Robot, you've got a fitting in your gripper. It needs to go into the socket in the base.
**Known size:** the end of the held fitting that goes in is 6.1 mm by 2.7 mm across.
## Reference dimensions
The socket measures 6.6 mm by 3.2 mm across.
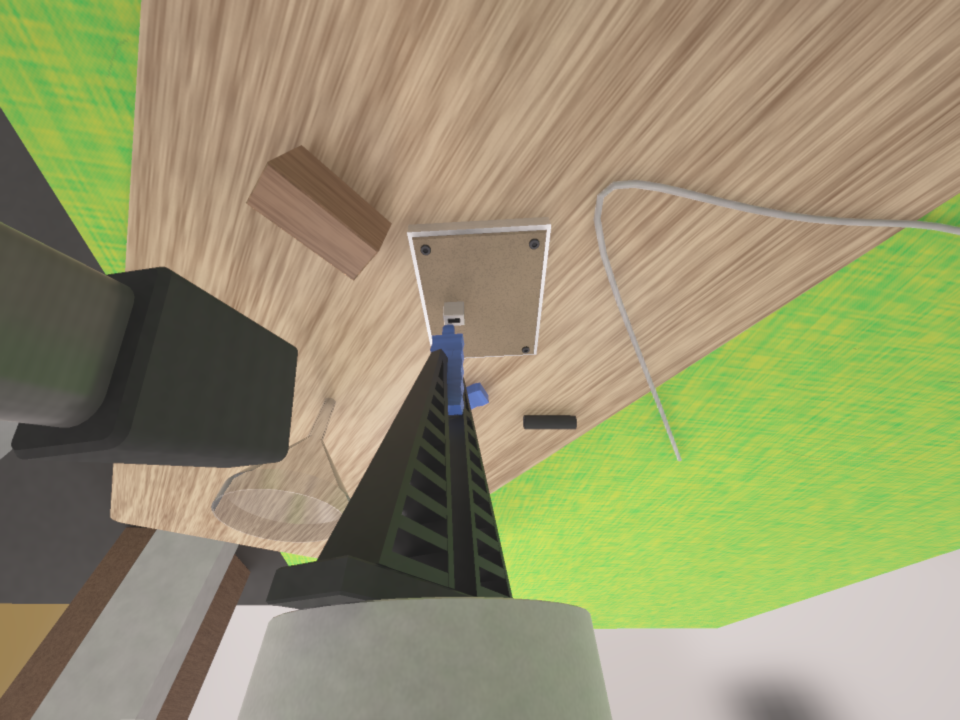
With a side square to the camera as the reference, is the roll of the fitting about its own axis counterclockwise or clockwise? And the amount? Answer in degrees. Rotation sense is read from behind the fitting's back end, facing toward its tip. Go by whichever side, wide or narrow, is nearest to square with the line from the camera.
counterclockwise, 10°
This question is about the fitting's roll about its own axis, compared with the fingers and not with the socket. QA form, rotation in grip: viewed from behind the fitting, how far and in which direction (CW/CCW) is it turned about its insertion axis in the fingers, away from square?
21° CW
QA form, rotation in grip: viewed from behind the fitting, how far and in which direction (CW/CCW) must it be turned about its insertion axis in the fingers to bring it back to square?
21° CCW
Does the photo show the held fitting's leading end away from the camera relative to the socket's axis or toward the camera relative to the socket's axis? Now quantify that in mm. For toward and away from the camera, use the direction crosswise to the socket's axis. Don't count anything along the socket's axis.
away, 3.3 mm
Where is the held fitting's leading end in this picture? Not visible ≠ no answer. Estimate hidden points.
x=448, y=326
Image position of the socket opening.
x=454, y=320
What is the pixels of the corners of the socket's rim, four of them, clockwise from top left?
x=447, y=318, x=460, y=317, x=460, y=322, x=448, y=323
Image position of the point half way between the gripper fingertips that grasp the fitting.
x=448, y=365
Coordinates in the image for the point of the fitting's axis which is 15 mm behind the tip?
x=447, y=347
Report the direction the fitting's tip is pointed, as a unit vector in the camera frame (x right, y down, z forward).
[-0.03, -0.75, 0.66]
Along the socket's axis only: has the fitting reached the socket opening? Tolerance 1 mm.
yes
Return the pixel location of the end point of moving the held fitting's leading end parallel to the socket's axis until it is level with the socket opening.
x=448, y=325
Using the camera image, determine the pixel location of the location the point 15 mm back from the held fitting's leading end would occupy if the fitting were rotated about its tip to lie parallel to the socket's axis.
x=447, y=346
